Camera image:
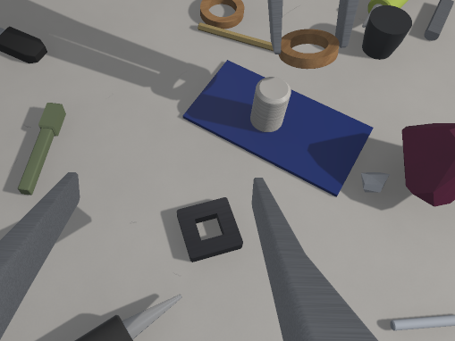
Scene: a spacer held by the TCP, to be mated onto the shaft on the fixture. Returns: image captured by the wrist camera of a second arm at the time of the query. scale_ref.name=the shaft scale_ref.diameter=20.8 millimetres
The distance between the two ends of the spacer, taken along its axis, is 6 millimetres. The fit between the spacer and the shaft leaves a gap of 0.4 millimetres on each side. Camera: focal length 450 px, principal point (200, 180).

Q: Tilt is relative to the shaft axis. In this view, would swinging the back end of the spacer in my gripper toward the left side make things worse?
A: Yes
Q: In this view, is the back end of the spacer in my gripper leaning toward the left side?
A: Yes
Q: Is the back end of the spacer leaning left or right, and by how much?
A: Left, 10°
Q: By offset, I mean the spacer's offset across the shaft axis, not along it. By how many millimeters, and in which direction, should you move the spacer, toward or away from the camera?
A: 18.6 mm toward the camera
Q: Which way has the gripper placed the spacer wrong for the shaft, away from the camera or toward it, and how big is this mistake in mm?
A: Away from the camera, 18.6 mm.
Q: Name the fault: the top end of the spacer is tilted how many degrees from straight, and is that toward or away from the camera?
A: 13 degrees away from the camera
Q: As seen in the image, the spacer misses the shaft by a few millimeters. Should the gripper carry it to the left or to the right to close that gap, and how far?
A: To the left, 13.6 mm
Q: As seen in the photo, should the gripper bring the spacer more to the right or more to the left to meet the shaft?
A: It should bring it more to the left.
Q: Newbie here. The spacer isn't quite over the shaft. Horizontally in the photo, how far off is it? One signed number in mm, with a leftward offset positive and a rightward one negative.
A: -13.6 mm
